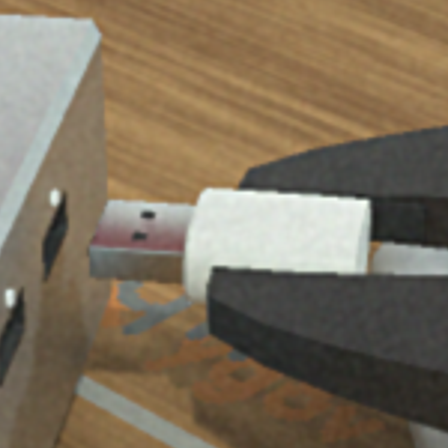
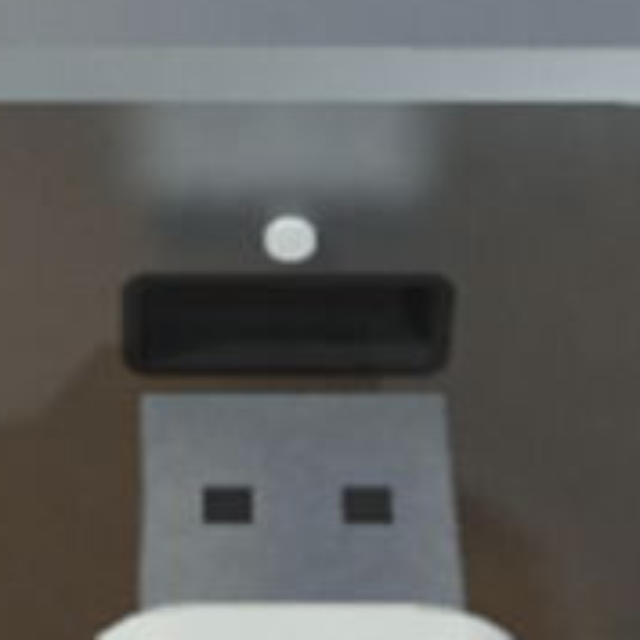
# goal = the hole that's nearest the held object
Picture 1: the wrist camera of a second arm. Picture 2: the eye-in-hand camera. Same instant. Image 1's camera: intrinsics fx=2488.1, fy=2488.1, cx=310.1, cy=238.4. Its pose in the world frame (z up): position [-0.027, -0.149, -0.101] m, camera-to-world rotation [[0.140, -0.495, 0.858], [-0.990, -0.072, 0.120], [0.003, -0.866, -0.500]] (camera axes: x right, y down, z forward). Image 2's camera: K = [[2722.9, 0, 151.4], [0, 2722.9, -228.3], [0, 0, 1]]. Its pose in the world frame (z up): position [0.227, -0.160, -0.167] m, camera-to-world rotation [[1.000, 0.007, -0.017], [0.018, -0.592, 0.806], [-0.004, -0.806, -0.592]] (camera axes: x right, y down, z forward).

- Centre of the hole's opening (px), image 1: (55, 235)
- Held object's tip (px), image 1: (98, 238)
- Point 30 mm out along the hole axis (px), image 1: (297, 252)
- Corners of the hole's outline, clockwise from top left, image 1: (65, 193), (66, 228), (44, 279), (42, 243)
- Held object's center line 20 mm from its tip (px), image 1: (260, 249)
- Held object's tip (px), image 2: (291, 426)
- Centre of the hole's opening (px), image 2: (286, 325)
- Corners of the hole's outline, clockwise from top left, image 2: (137, 283), (439, 284), (432, 365), (138, 365)
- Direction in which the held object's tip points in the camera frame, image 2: [0.01, -0.59, 0.80]
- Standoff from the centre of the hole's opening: 5.5 mm
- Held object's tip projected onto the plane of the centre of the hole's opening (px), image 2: (286, 323)
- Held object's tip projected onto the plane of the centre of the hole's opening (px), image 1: (55, 235)
